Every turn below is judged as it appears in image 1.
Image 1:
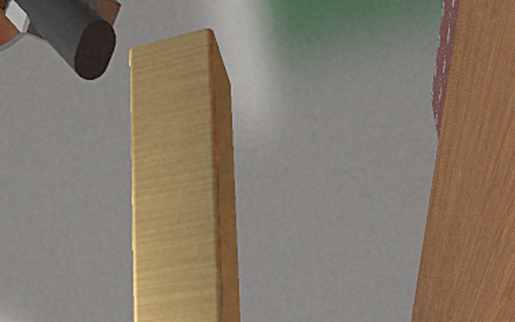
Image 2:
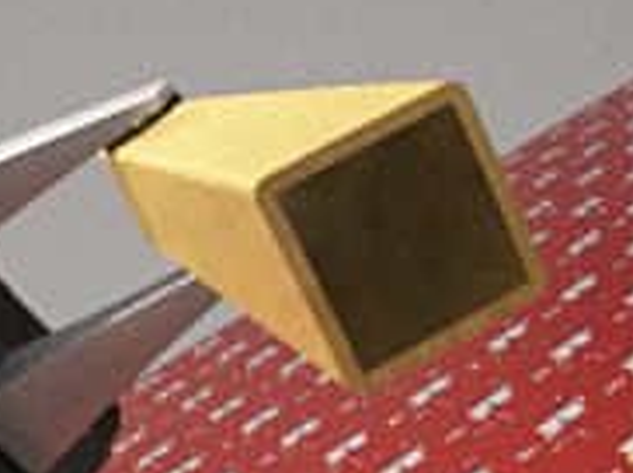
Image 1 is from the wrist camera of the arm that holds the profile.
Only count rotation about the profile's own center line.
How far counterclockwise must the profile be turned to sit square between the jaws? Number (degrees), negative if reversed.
-14.2
